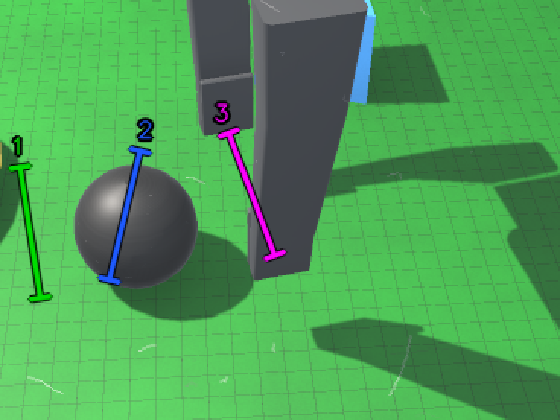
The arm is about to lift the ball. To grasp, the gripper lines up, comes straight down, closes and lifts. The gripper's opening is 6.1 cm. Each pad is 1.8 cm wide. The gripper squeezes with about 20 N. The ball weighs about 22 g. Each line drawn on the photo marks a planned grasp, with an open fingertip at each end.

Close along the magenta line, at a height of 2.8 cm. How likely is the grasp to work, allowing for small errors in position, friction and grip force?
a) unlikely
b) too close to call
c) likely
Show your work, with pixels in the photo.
Open fingertips: (228, 133) and (274, 255)
Way in: clear.
Between the pads: nothing. They close 1.1 cm to the side of it.
Answer: a
